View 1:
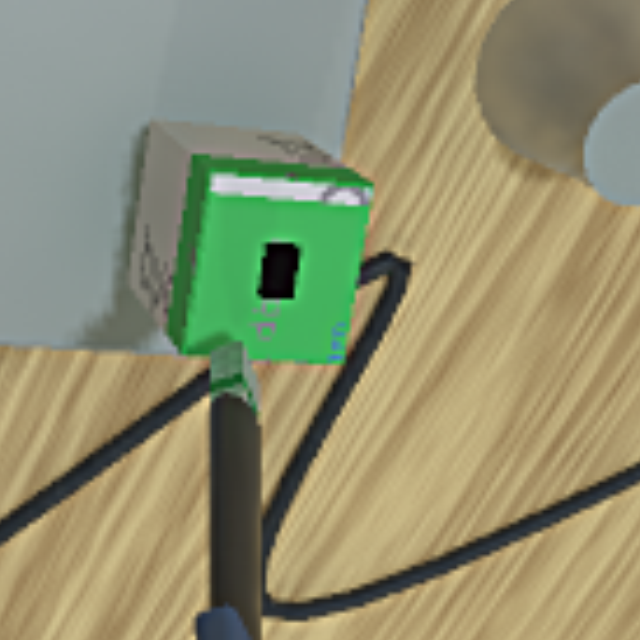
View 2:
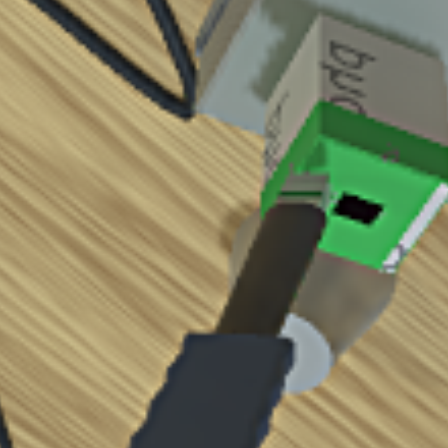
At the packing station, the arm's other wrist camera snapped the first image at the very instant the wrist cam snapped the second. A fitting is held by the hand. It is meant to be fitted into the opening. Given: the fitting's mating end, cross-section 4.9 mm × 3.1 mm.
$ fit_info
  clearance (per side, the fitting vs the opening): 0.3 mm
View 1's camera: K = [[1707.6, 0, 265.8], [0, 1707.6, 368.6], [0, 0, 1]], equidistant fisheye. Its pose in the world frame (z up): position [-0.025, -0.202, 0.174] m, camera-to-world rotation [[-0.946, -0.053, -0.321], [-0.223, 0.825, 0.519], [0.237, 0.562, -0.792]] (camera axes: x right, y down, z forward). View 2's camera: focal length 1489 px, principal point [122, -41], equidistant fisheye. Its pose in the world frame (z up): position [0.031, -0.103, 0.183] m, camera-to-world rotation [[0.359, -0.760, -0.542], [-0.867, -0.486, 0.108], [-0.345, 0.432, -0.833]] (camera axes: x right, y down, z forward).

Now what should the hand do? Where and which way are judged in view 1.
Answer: Swing the fitting's back end 15° right and 14° up in the image, pivoting on its tip. Twist it 29° clockwise, as seen from its back end. Move the fitting 5 mm right and 7 mm up in the image. Then slide it straight in.
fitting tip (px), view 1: [235, 350]
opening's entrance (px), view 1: [279, 271]
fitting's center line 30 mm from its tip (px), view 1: [234, 548]
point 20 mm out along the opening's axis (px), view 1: [347, 334]
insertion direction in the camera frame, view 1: [-0.29, -0.33, 0.90]
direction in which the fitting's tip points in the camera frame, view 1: [-0.01, -0.55, 0.83]
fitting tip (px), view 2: [313, 177]
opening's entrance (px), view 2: [357, 209]
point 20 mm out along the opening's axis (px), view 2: [359, 328]
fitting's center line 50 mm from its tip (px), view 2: [223, 386]
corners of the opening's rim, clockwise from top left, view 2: [343, 191], [385, 206], [370, 226], [330, 212]
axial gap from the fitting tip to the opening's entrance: 2 mm
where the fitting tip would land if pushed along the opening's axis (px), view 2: [313, 167]
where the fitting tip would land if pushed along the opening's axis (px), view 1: [230, 344]
